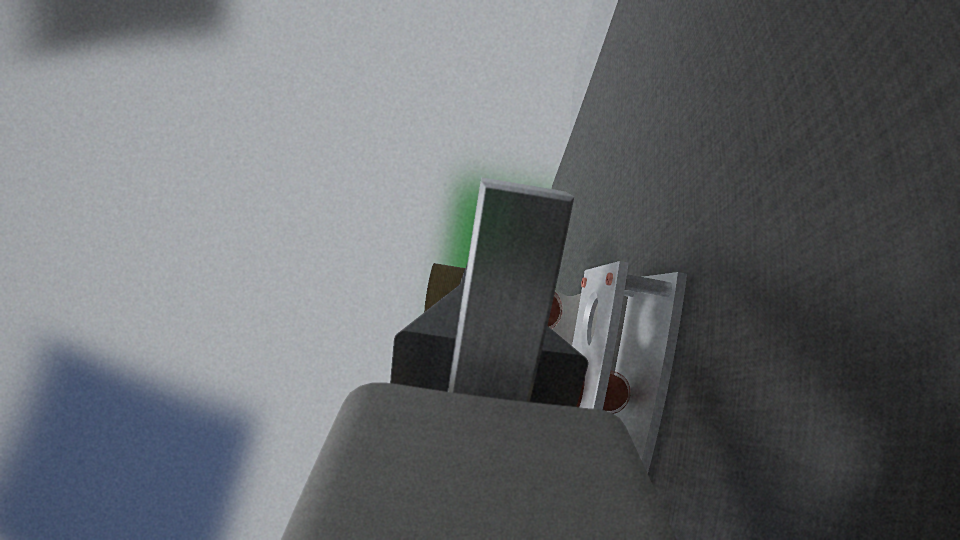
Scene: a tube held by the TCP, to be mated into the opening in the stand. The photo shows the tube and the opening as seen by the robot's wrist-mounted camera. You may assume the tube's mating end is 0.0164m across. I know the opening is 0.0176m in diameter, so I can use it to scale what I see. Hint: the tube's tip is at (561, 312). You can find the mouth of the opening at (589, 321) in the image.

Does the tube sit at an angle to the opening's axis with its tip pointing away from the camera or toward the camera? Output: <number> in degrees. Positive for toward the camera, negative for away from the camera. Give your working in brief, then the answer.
If it were straight, the tube would be seen about 80° from end-on
It's seen about 79° from end-on
Its tail end leans 80 - 79 = 1° toward the camera, so its tip points away from the camera
Answer: -1
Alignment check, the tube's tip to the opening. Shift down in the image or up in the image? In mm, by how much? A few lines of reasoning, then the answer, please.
Tip at (561, 312), opening at (589, 321)
Gap along the axis ≈ 11.2 mm
Pushed straight in, it lands at (592, 317)
Its miss has a component of 3.7 px up in the image
Scale that way ≈ 2.85 px/mm
Offset = 3.7 / 2.85 = 1.3 mm
Answer: 1.3 mm down
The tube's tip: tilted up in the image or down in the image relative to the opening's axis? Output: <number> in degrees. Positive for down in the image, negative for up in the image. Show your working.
Tip at (561, 312)
30 mm back along its center line: (475, 299)
If it were straight, that would be at (475, 298)
The difference has a component of 1.0 px down in the image
At about 2.94 px/mm, that's 1.0 / 2.94 = 0.3 mm
Its tail end leans asin(0.3 / 30) = 1° that way, so its tip points up in the image
Answer: -1
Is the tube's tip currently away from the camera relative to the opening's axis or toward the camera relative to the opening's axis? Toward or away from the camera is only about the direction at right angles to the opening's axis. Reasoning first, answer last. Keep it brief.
Tip at (561, 312), opening at (589, 321)
Gap along the axis ≈ 11.2 mm
Pushed straight in, it lands at (592, 317)
Its miss has a component of 3.0 px toward the camera
Scale that way ≈ 0.65 px/mm
Offset = 3.0 / 0.65 = 4.6 mm
Answer: toward
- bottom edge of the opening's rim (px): (585, 345)
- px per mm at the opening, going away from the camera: 0.6
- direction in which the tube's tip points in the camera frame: [0.99, 0.16, 0.01]
